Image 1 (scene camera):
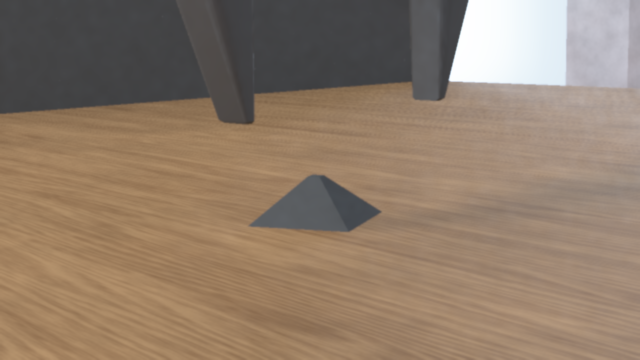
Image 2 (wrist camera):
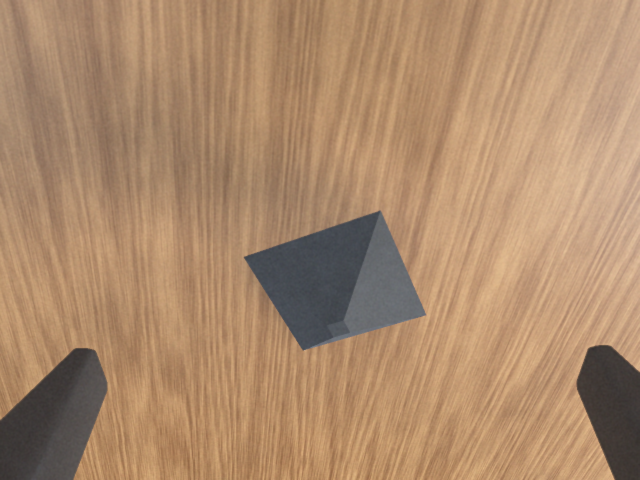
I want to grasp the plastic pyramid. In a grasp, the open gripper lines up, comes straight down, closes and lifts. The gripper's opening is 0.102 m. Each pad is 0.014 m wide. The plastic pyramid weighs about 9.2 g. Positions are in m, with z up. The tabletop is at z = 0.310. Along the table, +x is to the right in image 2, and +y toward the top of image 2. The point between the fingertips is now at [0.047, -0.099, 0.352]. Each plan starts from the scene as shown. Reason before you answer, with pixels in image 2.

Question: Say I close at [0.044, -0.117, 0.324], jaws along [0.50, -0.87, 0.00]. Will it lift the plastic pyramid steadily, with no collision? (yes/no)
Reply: Open fingertips: [216, 190] and [406, 432]
Their height above the table: 0.014 m
Way in: clear.
The fingers overlap it by 0.003 m from their tips.
They meet a corner or a slope.
That's too steep for friction to hold.
Answer: no

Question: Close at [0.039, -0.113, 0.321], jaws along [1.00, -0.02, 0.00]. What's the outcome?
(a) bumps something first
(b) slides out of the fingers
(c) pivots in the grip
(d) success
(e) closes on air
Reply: Open fingertips: [119, 306] and [495, 316]
Their height above the table: 0.011 m
Way in: clear.
The fingers overlap it by 0.006 m from their tips.
They meet a corner or a slope.
That's too steep for friction to hold.
Answer: b
